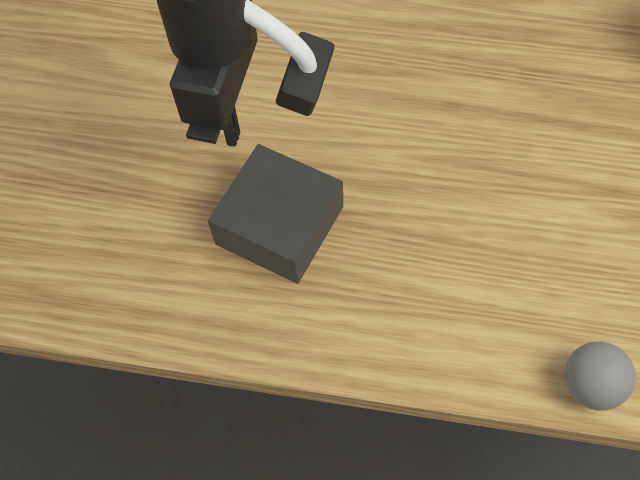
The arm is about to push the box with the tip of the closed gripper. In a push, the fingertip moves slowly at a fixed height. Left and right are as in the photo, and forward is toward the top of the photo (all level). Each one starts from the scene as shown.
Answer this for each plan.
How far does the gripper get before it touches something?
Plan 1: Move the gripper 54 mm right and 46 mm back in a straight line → All the way
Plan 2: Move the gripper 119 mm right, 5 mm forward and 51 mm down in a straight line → All the way
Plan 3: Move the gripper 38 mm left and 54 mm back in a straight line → All the way
